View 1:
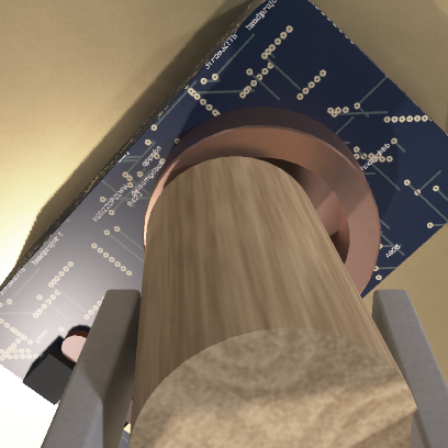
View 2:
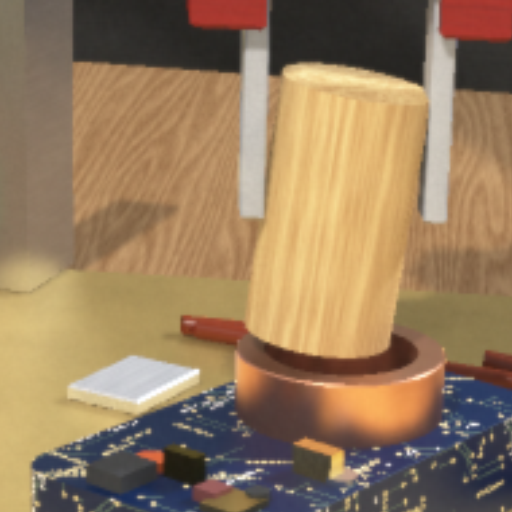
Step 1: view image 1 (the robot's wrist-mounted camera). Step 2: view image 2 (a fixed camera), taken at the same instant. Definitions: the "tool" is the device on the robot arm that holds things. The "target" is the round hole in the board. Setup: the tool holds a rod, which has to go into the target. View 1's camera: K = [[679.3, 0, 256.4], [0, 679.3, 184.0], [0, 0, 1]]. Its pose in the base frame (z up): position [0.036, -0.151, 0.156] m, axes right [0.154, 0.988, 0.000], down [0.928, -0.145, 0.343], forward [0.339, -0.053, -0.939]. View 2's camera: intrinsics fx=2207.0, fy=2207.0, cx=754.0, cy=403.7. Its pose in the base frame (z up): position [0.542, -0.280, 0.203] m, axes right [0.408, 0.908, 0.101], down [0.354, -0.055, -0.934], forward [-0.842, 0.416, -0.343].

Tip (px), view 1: (232, 238)
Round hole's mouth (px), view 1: (261, 241)
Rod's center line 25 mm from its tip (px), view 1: (247, 307)
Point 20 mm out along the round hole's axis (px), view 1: (262, 293)
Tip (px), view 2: (317, 332)
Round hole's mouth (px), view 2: (341, 349)
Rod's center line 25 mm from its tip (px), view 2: (334, 224)
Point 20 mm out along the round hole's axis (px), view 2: (345, 262)
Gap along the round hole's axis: 0.0032 m
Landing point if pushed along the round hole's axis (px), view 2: (316, 345)
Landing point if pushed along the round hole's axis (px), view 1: (233, 231)
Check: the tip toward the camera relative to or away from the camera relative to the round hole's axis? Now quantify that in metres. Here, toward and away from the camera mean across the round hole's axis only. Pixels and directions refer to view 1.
0.0020 m toward
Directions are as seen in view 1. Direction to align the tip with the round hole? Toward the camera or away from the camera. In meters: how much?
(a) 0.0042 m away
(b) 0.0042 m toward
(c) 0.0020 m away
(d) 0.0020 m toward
c
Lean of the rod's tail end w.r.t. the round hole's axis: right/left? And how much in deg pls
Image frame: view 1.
7° right
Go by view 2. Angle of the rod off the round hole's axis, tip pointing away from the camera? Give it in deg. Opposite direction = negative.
-1
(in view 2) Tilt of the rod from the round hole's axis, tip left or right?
Left
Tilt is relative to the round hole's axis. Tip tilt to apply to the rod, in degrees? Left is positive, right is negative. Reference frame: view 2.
-7°
